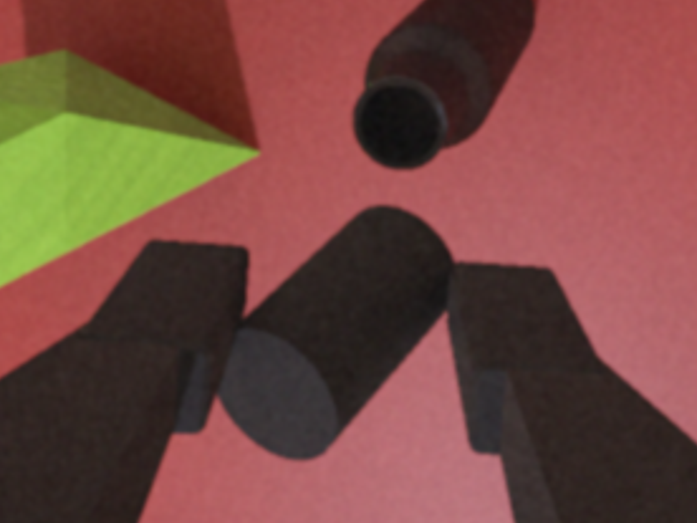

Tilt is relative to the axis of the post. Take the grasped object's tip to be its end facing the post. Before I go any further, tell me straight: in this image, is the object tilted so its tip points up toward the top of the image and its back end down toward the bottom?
Yes
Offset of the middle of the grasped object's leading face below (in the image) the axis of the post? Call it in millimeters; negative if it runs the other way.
14.2
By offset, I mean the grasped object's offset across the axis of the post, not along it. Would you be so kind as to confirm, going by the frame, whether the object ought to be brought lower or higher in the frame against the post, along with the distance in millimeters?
Higher, 14.2 mm
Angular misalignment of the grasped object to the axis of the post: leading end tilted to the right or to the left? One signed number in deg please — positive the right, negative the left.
17
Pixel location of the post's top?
[398, 124]
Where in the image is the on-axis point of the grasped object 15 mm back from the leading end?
[324, 341]
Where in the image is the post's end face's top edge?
[398, 76]
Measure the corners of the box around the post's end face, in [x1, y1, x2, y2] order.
[351, 76, 447, 171]
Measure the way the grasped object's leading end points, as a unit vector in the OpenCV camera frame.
[0.49, -0.34, 0.80]
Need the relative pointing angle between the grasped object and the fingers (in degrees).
36
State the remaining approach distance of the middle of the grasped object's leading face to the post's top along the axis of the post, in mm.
2.4 mm
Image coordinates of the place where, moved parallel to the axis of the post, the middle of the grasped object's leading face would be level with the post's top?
[406, 253]
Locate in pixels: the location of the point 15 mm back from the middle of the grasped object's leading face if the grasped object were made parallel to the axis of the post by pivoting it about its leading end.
[366, 324]
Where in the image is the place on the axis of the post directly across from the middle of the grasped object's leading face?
[393, 131]
